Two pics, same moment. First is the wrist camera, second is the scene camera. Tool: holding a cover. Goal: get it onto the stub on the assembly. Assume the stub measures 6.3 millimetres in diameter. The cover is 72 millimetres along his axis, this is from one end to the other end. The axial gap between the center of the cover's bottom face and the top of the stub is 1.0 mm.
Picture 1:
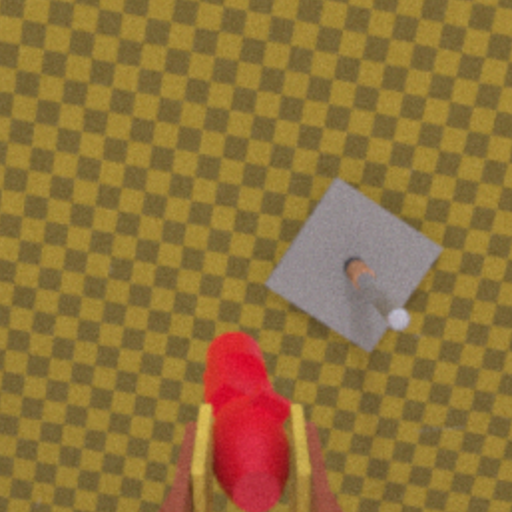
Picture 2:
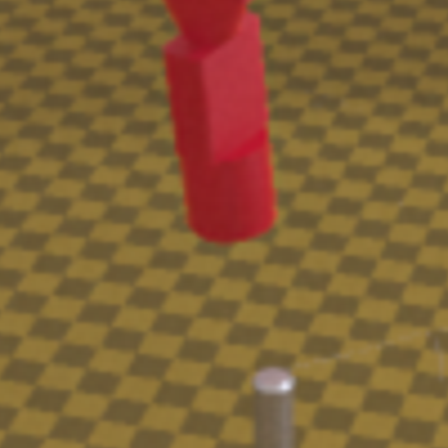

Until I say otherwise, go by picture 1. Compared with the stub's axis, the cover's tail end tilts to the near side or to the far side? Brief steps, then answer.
If it were straight, the cover would be seen about 16° from end-on
It's seen about 21° from end-on
Its tail end leans 21 - 16 = 5° to the far side, so its leading end points to the near side
Answer: far side
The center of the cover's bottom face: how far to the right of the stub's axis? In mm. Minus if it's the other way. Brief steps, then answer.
Leading end at (233, 357), stub at (399, 320)
Gap along the axis ≈ 1.0 mm
Pushed straight on, it lands at (233, 356)
Its miss has a component of 168.3 px left
Scale that way ≈ 3.61 px/mm
Offset = 168.3 / 3.61 = 46.6 mm
Answer: -46.6
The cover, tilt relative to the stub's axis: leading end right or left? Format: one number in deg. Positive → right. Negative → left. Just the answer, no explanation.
-3
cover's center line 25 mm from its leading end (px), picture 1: (239, 393)
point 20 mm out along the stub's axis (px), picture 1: (414, 338)
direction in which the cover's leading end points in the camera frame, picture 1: [-0.08, -0.27, 0.96]
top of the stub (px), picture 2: (273, 377)
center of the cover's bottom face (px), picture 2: (231, 218)
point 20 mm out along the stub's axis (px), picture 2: (273, 267)
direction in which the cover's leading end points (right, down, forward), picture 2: [0.09, 0.83, 0.55]
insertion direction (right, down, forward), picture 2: [0.01, 0.87, 0.49]
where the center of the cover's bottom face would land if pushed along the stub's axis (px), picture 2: (232, 223)
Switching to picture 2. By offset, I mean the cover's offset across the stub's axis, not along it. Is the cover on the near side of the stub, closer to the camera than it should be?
No
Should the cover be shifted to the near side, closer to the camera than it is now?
Yes
